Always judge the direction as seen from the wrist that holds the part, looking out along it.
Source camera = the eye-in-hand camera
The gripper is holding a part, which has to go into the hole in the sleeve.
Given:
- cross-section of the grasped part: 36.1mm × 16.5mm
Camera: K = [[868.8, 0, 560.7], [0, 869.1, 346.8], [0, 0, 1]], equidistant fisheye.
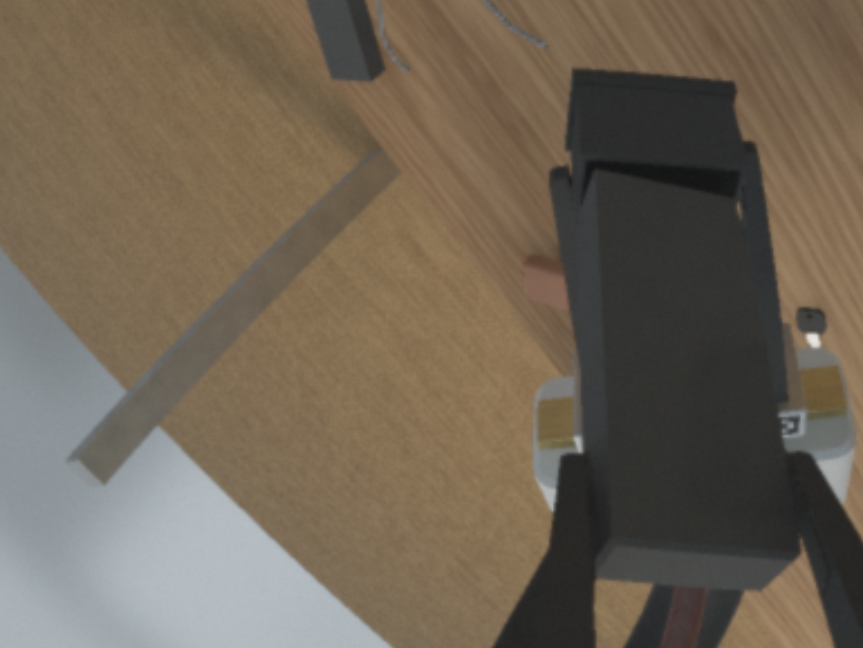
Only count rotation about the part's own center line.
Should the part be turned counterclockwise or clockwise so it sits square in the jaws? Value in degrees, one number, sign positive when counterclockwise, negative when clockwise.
14

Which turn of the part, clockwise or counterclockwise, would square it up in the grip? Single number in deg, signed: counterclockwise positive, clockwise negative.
14

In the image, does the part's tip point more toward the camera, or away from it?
away
